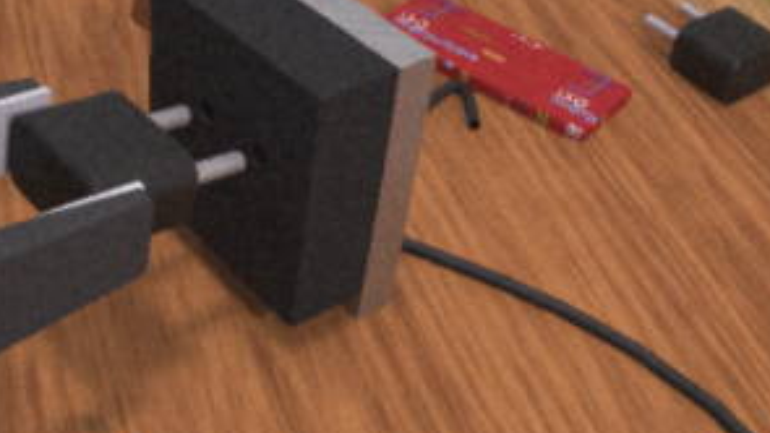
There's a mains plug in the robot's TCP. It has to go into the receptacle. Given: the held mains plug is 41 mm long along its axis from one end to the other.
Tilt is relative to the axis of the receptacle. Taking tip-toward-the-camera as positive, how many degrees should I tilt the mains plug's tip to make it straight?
6 degrees

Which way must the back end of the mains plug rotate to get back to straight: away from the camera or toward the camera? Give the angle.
Away from the camera, 6°

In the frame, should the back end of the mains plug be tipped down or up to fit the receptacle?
down

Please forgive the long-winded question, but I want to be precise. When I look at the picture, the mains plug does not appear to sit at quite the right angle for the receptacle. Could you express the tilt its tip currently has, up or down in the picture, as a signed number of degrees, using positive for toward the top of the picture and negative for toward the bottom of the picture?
-4°

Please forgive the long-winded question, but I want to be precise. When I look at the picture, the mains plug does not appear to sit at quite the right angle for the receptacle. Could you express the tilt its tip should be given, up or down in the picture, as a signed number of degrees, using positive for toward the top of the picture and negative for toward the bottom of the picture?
+4°
